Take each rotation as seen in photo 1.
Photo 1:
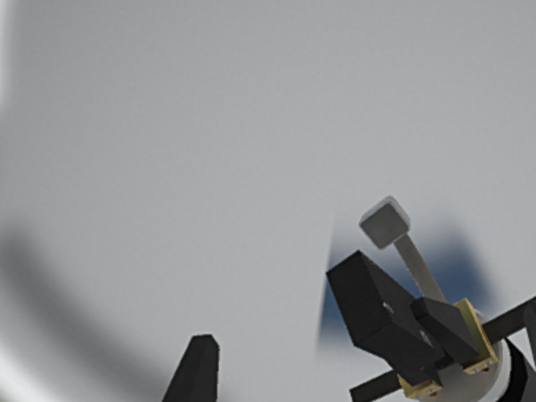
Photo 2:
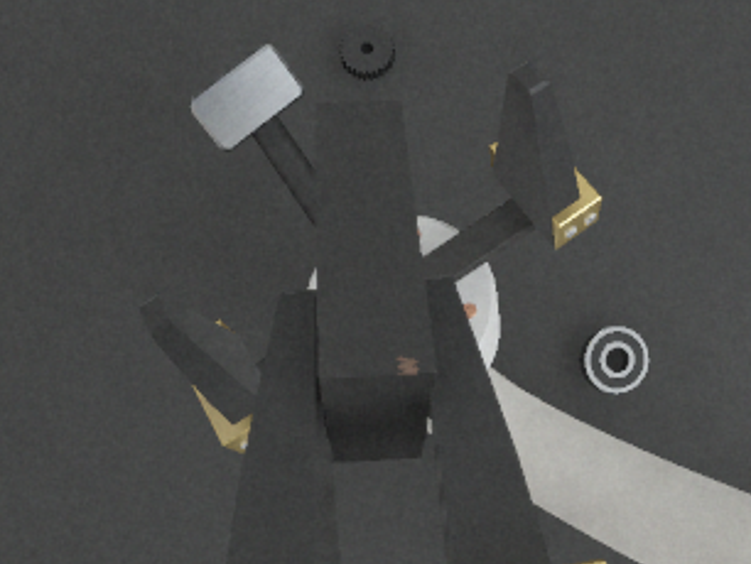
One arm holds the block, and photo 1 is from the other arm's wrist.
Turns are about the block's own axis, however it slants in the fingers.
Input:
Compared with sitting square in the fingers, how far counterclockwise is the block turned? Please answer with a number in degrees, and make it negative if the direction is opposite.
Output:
5
